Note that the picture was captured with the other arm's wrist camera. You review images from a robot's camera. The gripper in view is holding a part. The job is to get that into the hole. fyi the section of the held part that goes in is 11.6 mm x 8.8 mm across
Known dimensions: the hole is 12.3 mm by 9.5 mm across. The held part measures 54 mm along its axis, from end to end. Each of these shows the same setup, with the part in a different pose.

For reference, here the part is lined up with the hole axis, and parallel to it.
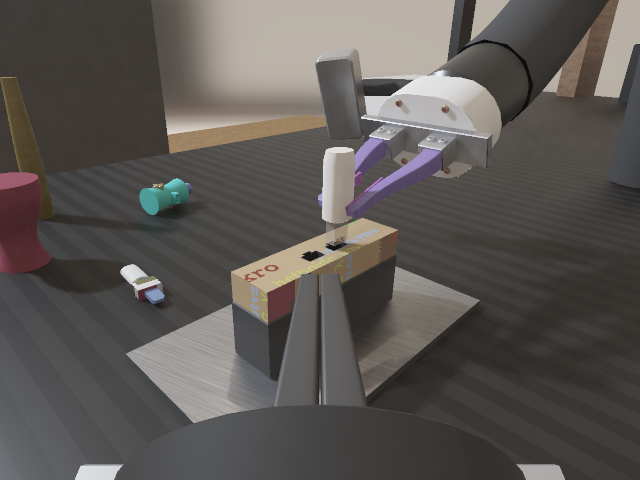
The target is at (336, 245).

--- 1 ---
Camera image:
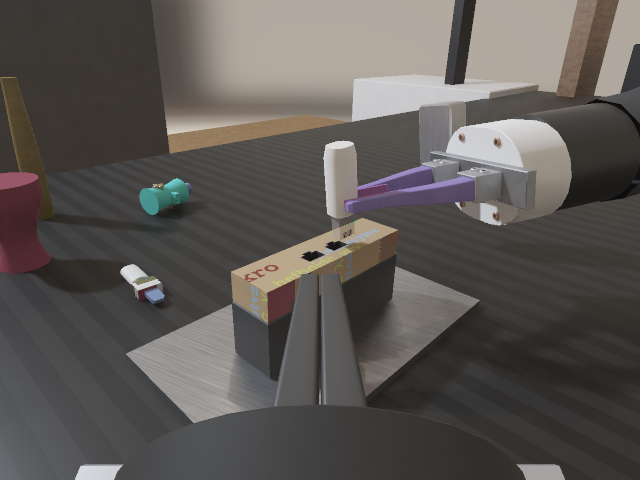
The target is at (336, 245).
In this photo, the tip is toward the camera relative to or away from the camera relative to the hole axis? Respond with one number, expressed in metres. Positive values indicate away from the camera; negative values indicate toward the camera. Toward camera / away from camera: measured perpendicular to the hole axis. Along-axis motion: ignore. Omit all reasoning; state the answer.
+0.002
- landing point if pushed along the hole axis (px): (343, 244)

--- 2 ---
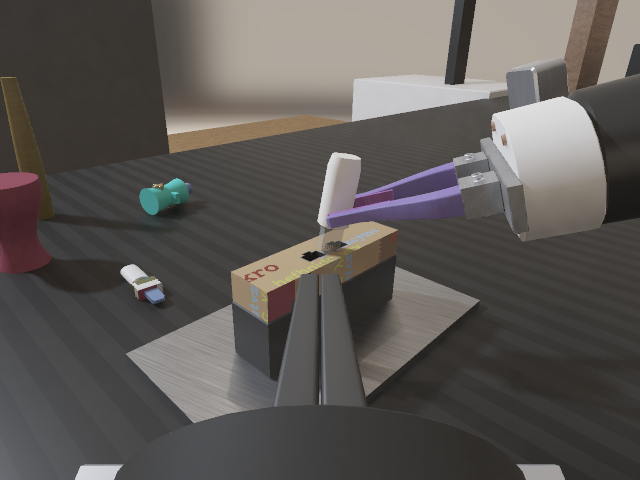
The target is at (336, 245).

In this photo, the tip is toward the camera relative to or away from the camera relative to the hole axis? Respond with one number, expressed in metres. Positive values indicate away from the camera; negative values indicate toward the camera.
-0.007
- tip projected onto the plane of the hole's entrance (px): (328, 250)

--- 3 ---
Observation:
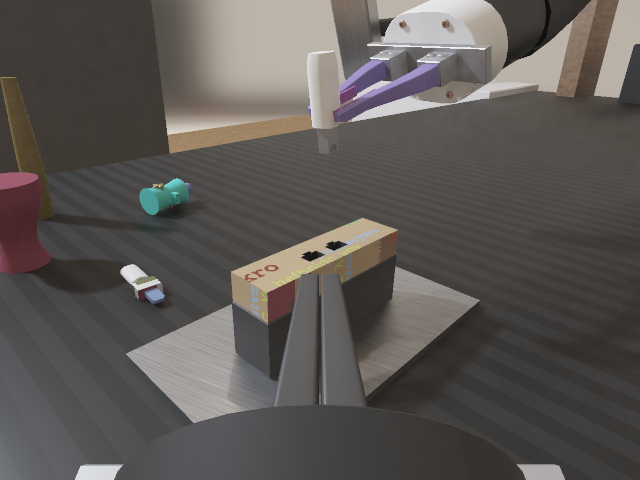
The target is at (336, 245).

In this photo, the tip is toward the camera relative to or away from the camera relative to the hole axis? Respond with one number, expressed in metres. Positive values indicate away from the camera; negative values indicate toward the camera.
+0.025
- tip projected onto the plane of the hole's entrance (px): (326, 228)

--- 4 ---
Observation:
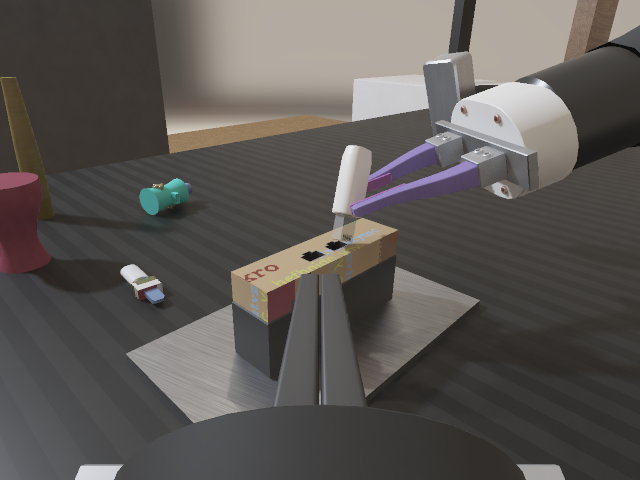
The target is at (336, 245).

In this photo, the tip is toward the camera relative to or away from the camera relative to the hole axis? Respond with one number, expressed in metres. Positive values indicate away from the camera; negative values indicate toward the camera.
-0.002
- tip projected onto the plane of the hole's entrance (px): (341, 247)

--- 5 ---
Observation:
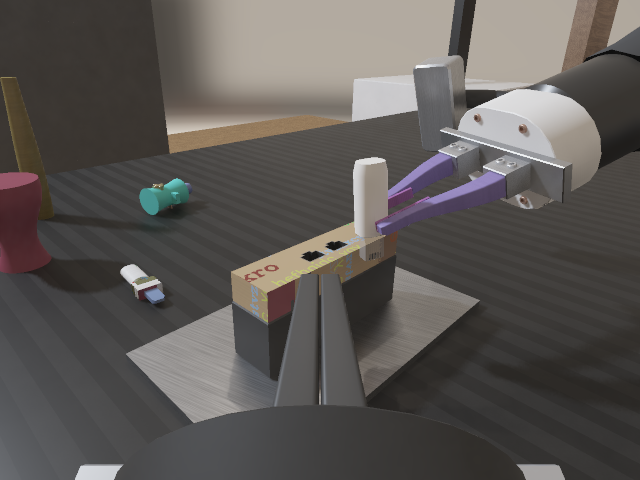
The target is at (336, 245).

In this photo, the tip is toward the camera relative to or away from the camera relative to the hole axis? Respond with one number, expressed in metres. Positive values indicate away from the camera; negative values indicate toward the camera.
-0.014
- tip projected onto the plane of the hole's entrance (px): (371, 258)
